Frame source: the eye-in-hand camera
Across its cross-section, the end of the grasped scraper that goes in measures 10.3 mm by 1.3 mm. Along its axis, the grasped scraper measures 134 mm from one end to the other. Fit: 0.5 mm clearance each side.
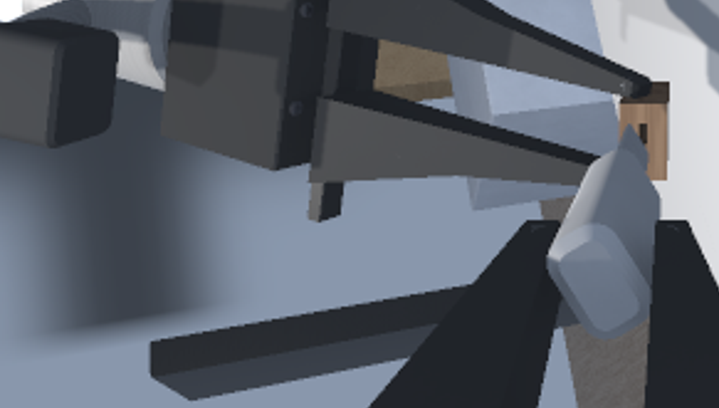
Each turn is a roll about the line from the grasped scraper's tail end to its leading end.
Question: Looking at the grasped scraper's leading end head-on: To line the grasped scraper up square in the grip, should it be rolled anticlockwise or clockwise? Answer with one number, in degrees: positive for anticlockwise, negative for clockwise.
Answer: 32

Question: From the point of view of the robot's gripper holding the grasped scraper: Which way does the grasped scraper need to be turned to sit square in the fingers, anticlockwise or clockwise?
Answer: Clockwise
